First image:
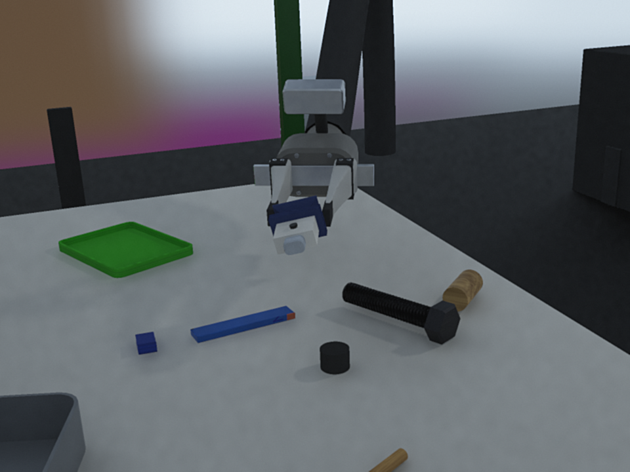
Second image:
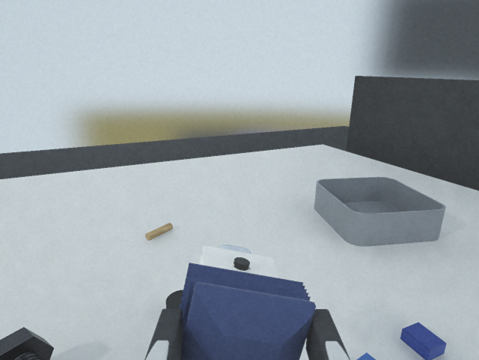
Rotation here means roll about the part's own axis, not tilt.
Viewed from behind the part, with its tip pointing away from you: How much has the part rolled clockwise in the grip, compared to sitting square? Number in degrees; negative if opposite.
+12.4
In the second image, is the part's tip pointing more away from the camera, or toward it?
Away
